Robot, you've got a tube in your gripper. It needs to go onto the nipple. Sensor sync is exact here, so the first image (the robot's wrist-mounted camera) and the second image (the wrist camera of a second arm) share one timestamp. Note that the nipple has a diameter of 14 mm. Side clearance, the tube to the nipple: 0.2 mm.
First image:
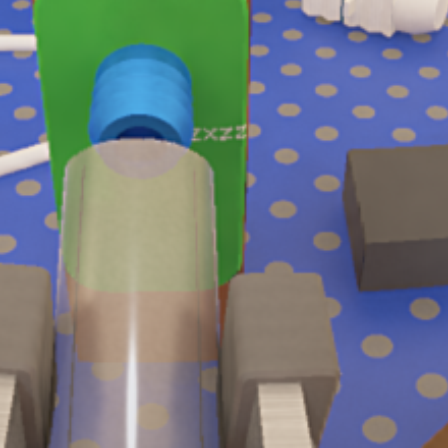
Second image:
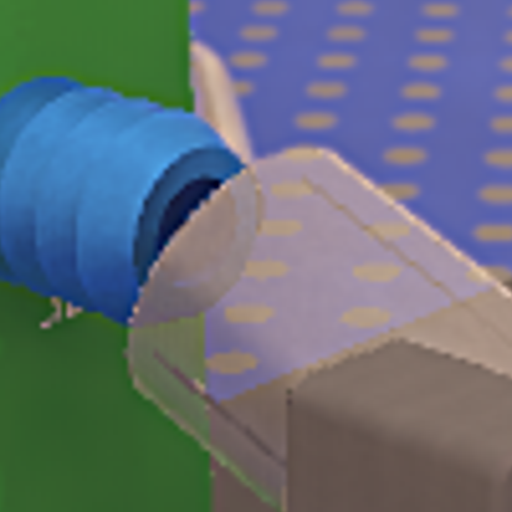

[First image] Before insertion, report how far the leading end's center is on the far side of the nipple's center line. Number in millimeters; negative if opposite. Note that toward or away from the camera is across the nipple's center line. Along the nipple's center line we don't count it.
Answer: 2

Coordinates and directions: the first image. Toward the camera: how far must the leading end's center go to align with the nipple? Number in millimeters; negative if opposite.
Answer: 2

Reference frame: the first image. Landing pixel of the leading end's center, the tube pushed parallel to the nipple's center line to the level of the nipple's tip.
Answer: (139, 158)

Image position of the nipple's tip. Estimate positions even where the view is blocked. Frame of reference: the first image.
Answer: (140, 147)

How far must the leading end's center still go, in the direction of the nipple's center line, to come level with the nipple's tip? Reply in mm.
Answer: 4 mm

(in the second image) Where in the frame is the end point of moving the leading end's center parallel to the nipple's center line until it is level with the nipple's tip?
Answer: (196, 260)

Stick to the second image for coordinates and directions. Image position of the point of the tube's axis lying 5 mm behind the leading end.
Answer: (295, 320)

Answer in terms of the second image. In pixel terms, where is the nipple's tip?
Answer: (197, 232)

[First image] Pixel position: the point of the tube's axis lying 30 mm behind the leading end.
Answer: (136, 401)

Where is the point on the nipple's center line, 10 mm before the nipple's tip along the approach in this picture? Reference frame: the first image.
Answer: (138, 197)

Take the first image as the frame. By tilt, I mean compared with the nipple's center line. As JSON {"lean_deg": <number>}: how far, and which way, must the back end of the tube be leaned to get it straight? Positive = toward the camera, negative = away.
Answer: {"lean_deg": 21}

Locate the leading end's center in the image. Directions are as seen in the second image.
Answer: (238, 274)

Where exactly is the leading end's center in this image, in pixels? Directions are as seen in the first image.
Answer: (138, 175)

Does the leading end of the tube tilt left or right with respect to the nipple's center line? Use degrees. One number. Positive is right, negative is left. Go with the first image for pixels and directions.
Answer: -1
